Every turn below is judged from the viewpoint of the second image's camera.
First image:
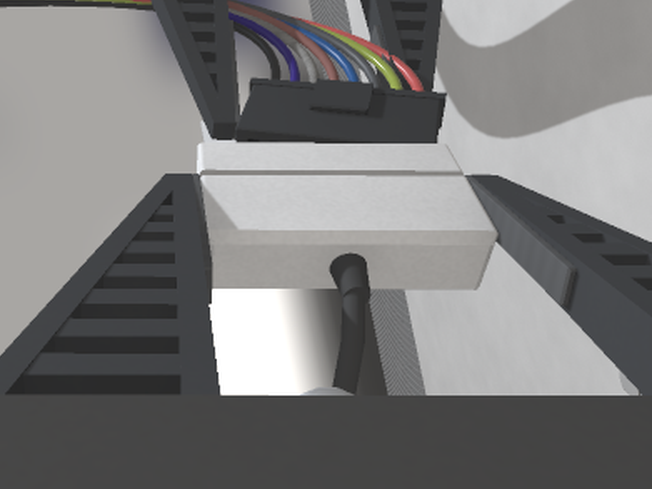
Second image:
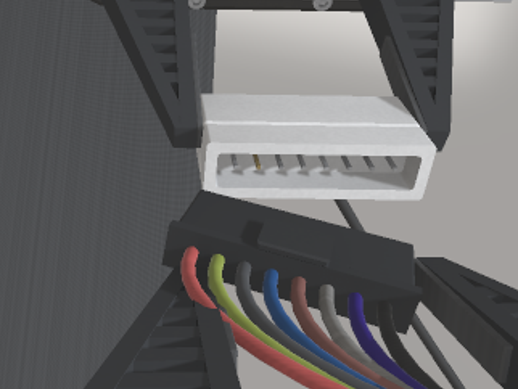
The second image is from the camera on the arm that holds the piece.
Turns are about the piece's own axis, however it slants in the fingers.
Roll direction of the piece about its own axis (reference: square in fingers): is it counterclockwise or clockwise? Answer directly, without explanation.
clockwise
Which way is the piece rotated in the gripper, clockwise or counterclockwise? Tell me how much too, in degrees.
9.3° clockwise
